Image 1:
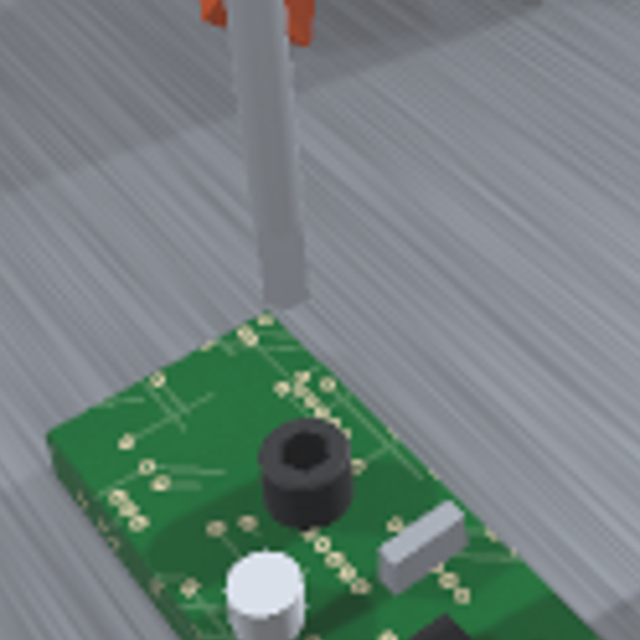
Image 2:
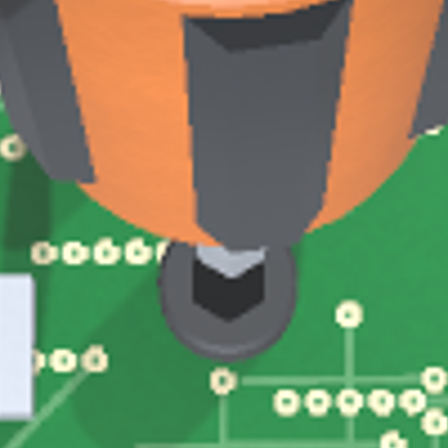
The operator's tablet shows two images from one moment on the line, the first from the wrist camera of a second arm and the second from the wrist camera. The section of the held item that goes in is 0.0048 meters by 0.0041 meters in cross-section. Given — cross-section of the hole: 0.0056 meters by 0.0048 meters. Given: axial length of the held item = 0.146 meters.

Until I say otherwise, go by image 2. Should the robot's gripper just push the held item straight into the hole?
Yes. It's lined up and straight, so guide it straight in.
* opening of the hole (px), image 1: (304, 450)
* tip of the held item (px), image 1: (286, 294)
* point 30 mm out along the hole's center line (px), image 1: (282, 231)
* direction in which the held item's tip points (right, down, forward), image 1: [0.01, 0.81, 0.58]
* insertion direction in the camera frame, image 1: [0.00, 0.81, 0.58]
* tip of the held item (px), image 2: (231, 240)
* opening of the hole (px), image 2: (228, 280)
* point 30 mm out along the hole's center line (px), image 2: (226, 226)
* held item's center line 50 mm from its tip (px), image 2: (230, 123)
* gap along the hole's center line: 22 mm
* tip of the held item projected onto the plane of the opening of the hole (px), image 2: (232, 279)
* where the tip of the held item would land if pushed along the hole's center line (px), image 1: (302, 449)
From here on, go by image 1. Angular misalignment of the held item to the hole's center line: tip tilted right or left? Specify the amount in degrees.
0°
